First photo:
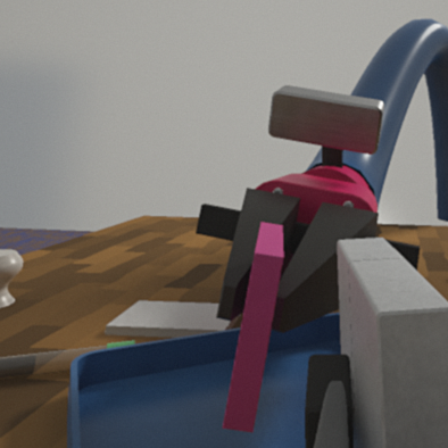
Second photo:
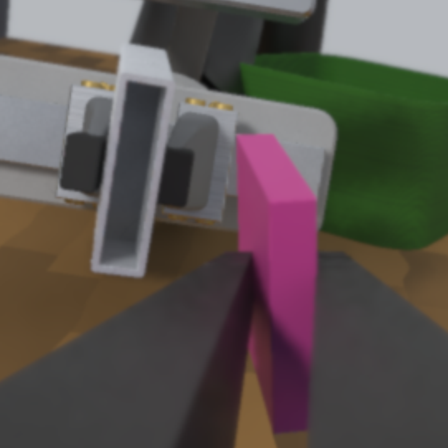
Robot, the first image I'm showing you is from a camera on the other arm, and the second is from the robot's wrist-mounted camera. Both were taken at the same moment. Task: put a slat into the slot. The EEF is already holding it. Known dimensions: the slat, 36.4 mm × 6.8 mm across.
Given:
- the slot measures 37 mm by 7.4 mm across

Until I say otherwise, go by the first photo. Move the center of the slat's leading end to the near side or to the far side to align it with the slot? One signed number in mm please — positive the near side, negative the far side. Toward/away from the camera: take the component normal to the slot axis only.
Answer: 0.3
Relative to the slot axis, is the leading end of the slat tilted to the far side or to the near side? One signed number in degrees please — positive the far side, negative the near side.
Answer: 0
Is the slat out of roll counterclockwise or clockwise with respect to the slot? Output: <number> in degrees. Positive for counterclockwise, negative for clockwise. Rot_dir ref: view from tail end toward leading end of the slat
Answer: 12
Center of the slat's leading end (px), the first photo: (253,340)
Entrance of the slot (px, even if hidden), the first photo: (365,341)
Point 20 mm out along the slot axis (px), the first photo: (352,309)
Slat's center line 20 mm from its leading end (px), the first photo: (257,310)
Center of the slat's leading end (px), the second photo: (256,229)
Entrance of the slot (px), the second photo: (132,178)
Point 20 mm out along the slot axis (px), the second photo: (132,207)
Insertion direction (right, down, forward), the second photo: [-0.21, -0.28, 0.94]
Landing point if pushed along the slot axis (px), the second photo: (248,209)
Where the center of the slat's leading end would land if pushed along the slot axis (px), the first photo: (250,366)
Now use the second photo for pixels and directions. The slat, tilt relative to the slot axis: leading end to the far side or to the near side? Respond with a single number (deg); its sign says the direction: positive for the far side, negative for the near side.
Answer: 0
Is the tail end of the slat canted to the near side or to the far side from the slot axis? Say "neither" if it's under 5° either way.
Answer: neither
